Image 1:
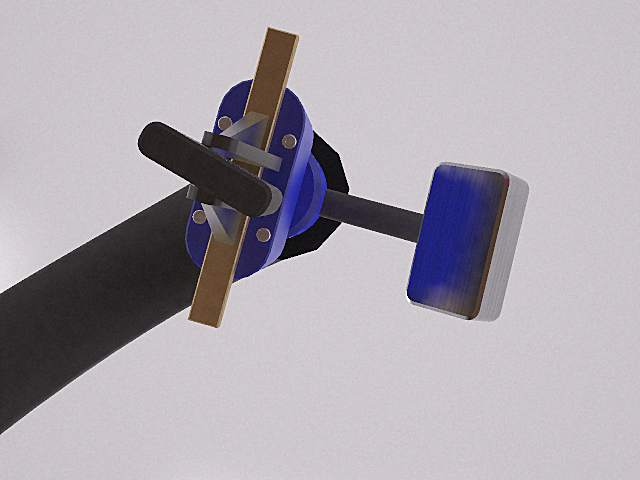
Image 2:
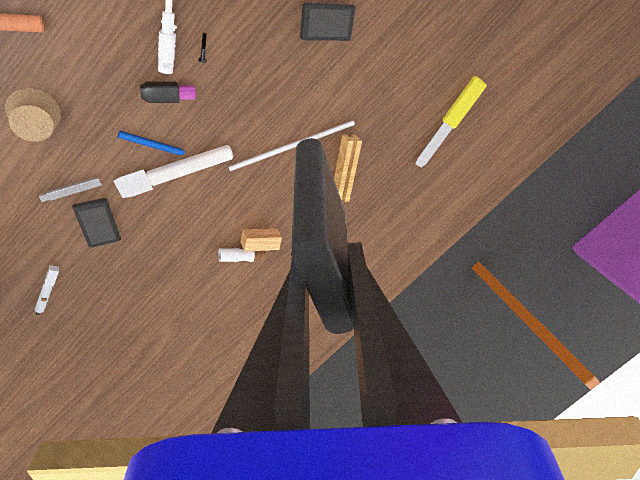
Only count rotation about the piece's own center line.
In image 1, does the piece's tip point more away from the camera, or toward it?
toward

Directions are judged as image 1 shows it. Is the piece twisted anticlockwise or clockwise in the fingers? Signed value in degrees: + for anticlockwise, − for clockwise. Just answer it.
-14.9

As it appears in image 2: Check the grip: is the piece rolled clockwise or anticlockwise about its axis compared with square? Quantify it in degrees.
anticlockwise, 14.9°

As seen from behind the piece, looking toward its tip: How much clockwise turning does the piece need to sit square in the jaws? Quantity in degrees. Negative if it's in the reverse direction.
+14.9
